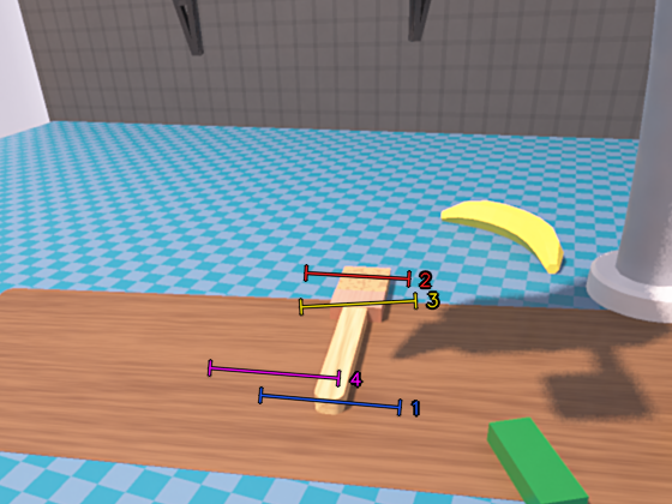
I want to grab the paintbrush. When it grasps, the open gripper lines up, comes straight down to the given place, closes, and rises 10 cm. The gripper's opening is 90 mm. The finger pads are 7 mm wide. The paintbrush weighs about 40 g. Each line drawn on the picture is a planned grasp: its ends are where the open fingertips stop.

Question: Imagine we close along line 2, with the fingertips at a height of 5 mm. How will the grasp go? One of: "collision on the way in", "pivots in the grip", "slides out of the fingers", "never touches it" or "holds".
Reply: holds
